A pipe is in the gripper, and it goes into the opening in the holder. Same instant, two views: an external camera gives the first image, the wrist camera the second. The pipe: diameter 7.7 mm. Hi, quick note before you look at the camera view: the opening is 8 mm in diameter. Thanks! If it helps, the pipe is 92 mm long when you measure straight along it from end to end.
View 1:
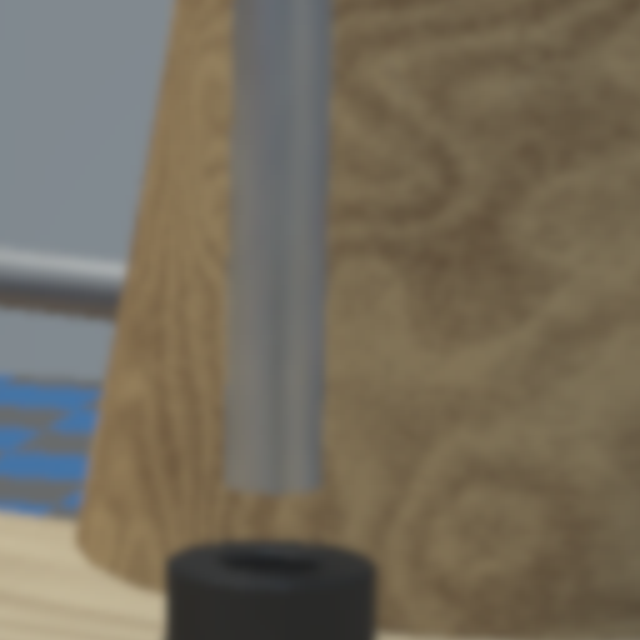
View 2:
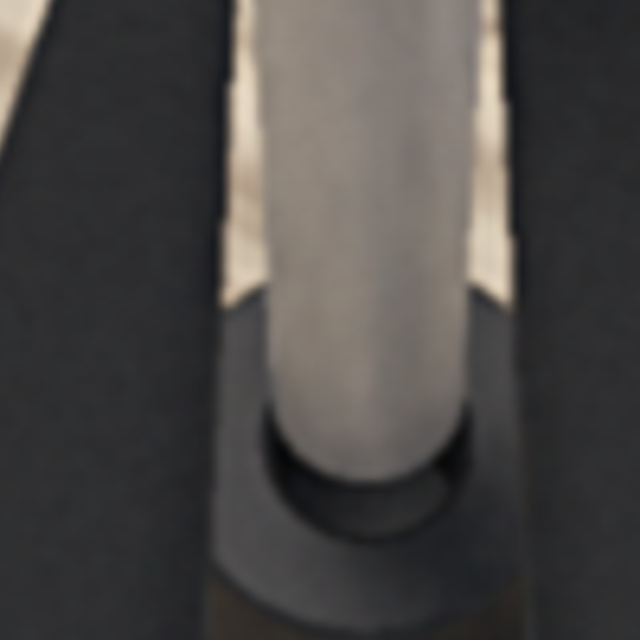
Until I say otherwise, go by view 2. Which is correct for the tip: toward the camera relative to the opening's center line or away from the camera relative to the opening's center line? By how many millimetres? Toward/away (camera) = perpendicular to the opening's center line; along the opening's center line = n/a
toward, 0.1 mm

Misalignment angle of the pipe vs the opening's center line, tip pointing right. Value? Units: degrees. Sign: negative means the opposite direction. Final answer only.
0

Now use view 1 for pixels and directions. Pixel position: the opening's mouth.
[271, 560]

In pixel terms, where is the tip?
[272, 484]

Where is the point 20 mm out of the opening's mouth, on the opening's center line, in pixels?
[276, 314]

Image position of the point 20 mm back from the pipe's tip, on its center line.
[278, 235]

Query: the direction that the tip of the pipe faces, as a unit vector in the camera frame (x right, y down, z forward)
[0.01, 0.98, 0.21]

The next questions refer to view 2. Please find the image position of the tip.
[367, 388]

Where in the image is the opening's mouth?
[367, 439]

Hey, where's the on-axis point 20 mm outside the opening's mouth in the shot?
[367, 254]

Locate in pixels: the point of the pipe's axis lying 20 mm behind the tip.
[367, 191]

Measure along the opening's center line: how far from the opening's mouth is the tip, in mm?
6.3 mm

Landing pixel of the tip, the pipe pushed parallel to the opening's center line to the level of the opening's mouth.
[367, 442]

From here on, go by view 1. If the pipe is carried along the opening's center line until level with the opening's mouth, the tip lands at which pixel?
[271, 560]

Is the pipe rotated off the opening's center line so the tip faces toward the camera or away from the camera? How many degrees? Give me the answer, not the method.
0 degrees

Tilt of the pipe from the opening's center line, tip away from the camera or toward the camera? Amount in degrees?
0 degrees
